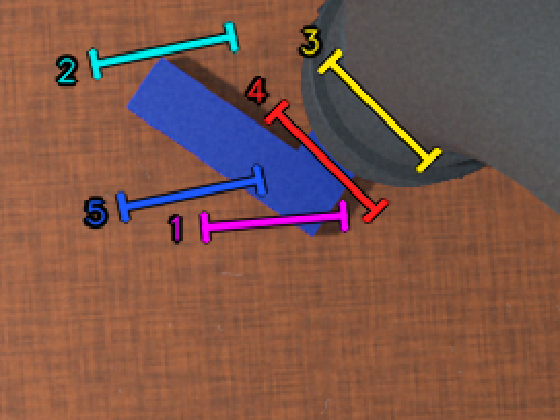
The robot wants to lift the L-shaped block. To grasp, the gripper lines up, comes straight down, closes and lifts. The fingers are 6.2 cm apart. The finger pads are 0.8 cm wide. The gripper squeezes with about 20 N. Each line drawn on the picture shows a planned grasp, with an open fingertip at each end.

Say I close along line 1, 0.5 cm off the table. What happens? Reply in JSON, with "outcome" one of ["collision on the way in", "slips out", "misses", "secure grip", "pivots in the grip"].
{"outcome": "slips out"}
